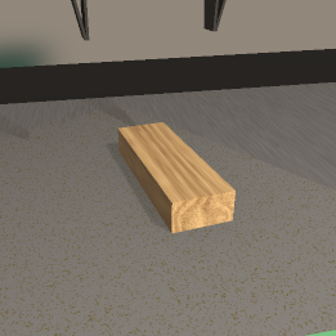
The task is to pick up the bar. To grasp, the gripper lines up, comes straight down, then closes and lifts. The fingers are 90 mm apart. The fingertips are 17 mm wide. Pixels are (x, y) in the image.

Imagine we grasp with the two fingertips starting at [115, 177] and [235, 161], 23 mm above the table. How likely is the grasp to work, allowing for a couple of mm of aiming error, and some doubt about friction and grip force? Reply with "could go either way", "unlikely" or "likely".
could go either way
